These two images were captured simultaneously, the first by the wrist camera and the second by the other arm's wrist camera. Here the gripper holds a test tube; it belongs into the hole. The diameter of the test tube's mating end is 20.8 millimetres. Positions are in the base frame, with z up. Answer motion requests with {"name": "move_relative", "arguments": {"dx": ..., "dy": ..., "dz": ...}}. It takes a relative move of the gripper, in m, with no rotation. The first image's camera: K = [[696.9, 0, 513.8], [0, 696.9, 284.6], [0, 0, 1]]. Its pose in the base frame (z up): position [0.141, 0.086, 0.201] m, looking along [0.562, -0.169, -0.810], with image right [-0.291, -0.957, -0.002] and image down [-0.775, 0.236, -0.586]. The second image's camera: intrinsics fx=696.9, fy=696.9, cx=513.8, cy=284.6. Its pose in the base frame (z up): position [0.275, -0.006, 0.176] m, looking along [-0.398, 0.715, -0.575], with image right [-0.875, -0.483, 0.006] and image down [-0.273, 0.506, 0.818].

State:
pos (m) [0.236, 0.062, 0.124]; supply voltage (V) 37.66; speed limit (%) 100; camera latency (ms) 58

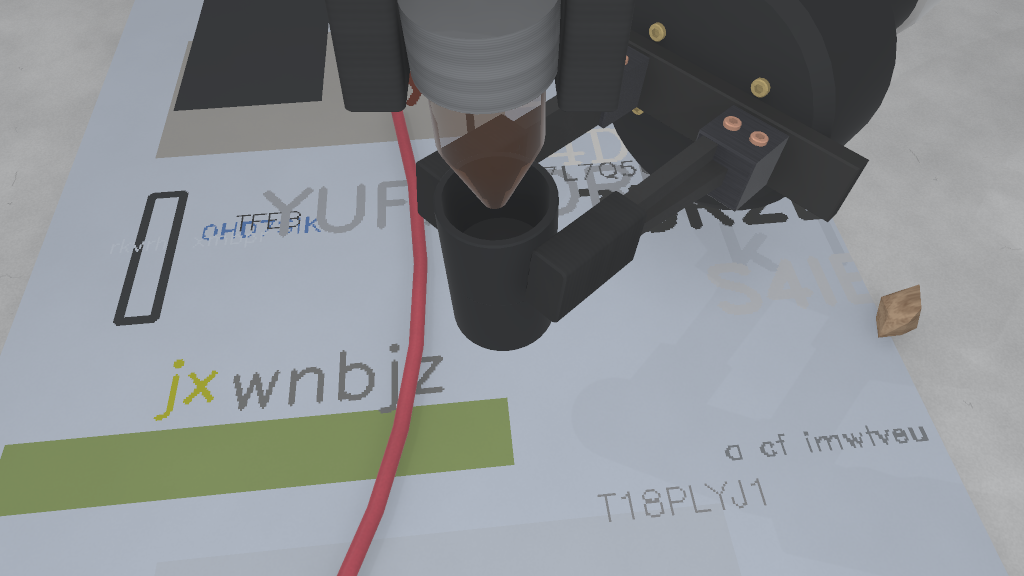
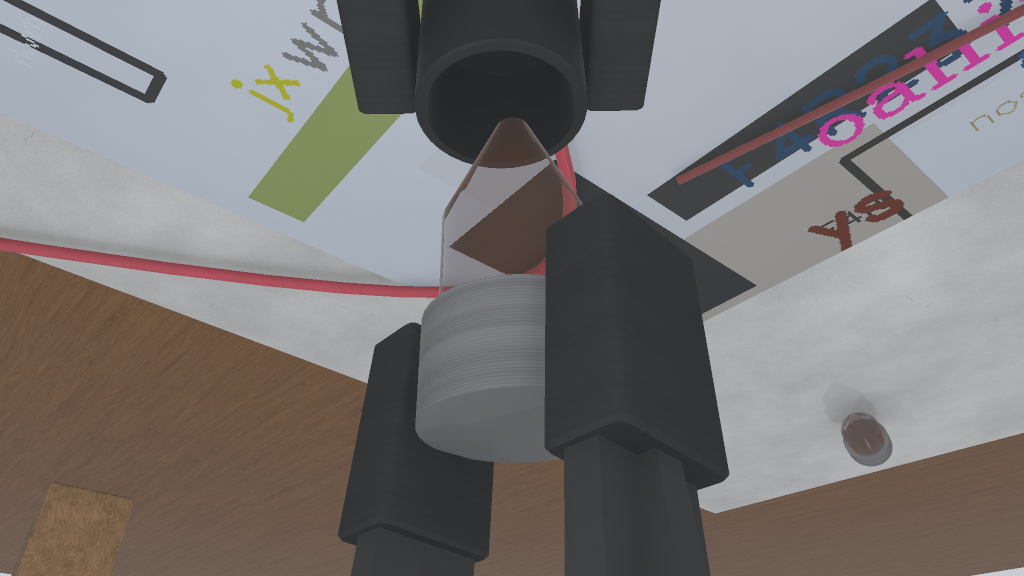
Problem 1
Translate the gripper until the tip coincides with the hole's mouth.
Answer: {"name": "move_relative", "arguments": {"dx": 0.002, "dy": -0.001, "dz": -0.002}}
